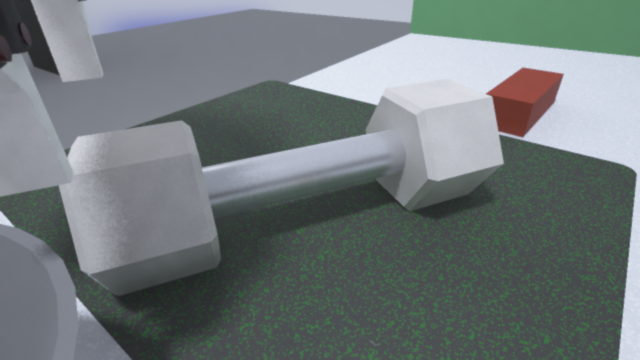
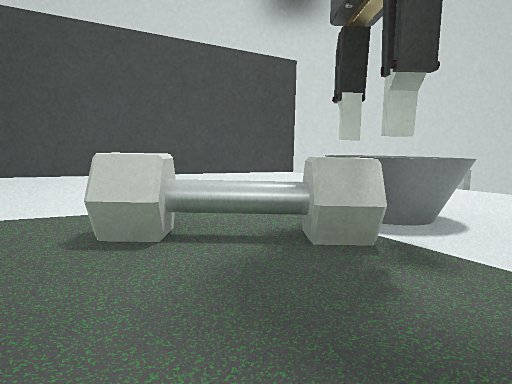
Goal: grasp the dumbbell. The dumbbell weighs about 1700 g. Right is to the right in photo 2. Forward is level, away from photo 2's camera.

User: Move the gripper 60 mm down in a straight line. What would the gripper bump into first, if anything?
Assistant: The bowl
